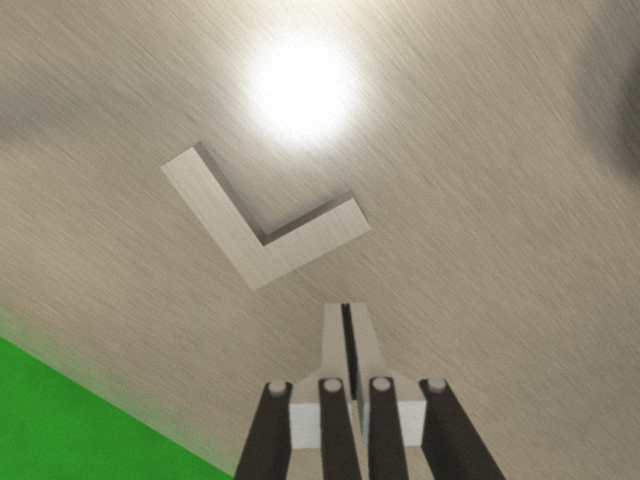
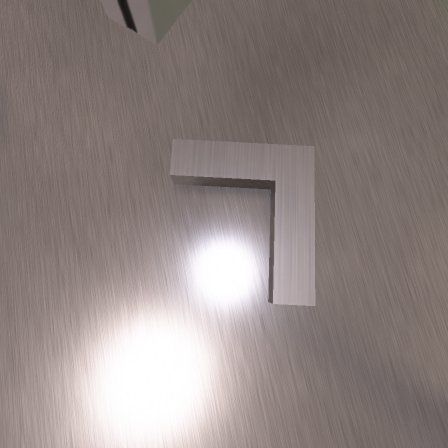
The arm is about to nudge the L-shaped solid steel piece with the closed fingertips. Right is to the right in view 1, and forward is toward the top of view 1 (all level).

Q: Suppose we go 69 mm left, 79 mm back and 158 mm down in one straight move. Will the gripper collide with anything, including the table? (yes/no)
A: yes
